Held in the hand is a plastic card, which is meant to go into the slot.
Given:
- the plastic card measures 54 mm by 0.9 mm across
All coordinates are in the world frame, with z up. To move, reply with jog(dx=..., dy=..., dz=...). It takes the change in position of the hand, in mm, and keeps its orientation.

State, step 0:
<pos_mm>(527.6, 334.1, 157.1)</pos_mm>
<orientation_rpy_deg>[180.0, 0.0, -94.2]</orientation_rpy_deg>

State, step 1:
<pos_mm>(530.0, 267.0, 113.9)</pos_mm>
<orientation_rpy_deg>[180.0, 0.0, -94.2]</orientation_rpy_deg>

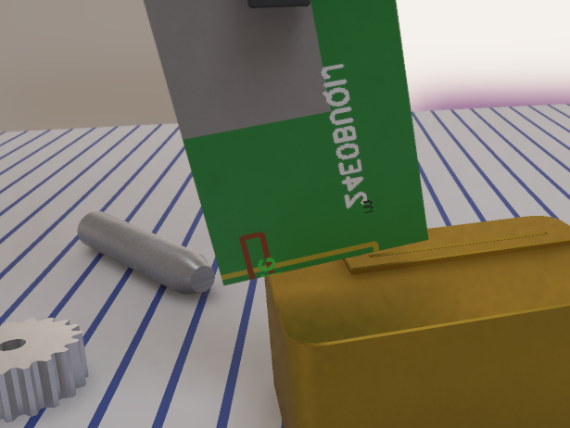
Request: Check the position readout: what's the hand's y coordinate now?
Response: 267.0

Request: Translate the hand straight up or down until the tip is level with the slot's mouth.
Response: jog(dx=0.0, dy=0.0, dz=-5.2)

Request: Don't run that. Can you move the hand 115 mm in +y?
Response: jog(dx=0.0, dy=115.0, dz=0.0)

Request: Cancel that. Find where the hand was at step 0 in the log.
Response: (527.6, 334.1, 157.1)
